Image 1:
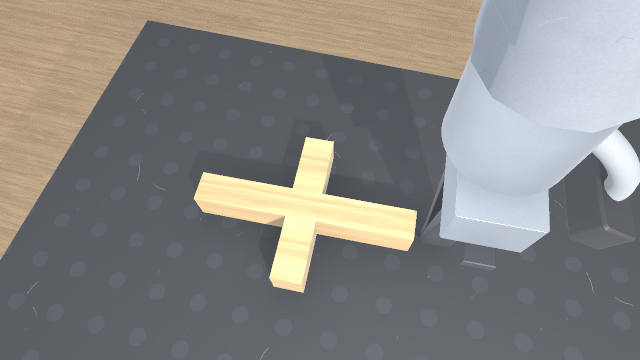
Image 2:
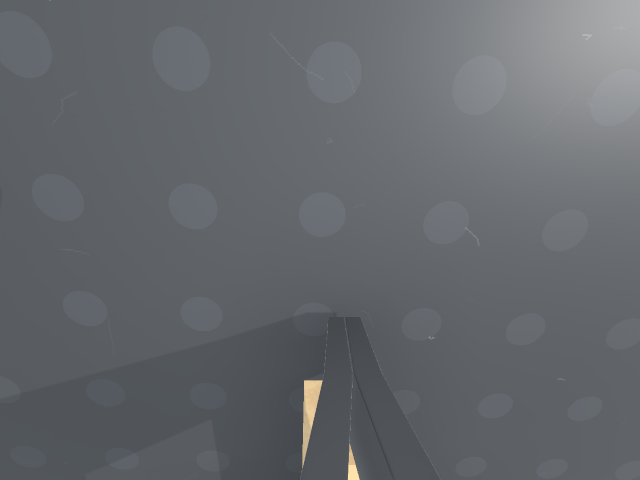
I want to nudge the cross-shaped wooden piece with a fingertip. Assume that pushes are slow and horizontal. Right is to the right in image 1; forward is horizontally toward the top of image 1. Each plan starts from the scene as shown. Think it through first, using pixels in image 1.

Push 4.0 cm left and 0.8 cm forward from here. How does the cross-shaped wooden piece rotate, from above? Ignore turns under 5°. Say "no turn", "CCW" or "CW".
Center of mass: (304, 211)
Path: (434, 239) to (381, 229)
The line of the push goes through the center of mass.
That leaves almost no lever to turn it.
Answer: no turn

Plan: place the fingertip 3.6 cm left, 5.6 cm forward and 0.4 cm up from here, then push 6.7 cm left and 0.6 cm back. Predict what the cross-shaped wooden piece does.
Center of mass: (304, 211)
Path: (383, 173) to (303, 180)
Looking along the push, its line passes 3.0 cm right of the center of mass.
Pushing on the right turns it counterclockwise.
Answer: It slides, and turns counterclockwise by about 20° (seen from above).

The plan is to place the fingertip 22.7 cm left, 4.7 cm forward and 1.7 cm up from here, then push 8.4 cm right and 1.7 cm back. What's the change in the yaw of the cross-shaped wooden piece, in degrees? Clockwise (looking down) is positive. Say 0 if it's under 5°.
Center of mass: (304, 211)
Path: (145, 177) to (248, 197)
The line of the push goes through the center of mass.
That leaves almost no lever to turn it.
Answer: 0

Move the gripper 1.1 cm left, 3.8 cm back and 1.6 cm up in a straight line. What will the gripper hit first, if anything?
Path of the gripper's tip: (434, 239) to (430, 284)
Height above the table: 0.6 cm to 2.1 cm
Nothing is in the way.
Answer: Nothing

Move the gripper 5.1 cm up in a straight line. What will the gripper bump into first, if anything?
Path of the gripper's tip: (434, 239) to (451, 214)
Height above the table: 0.6 cm to 5.7 cm
Nothing is in the way.
Answer: Nothing
